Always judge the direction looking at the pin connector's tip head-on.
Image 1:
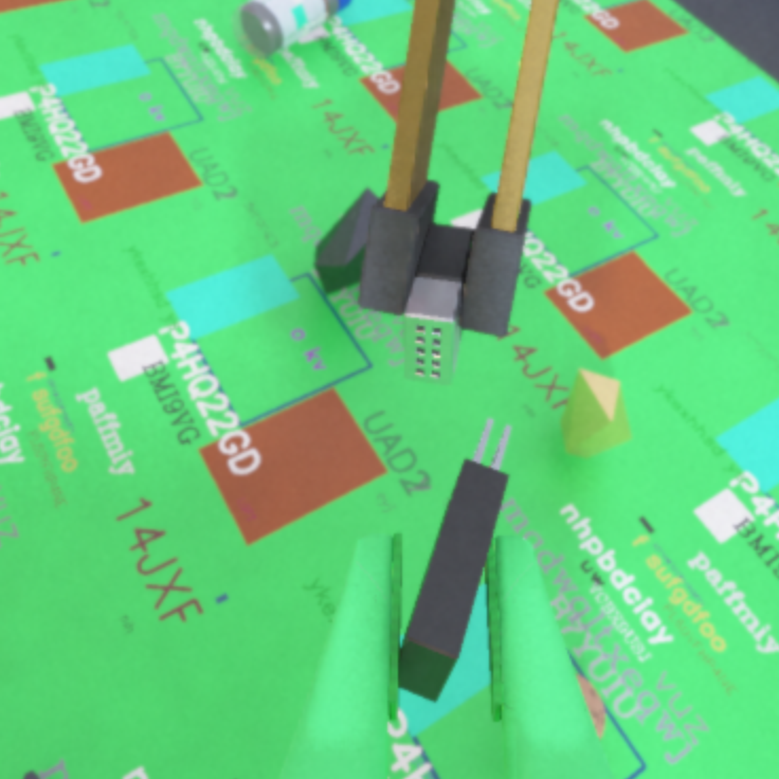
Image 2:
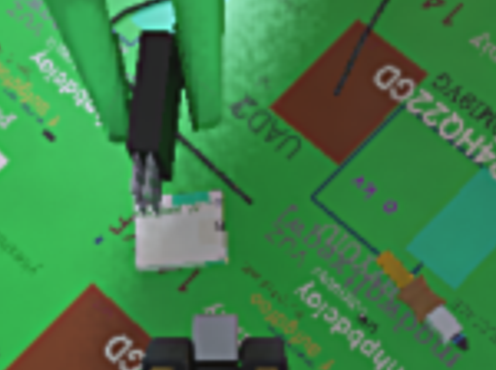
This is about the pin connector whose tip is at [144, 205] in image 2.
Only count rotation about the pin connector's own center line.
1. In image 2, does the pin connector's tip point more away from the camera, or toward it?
Toward
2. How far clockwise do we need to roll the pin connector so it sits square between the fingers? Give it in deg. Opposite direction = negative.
10
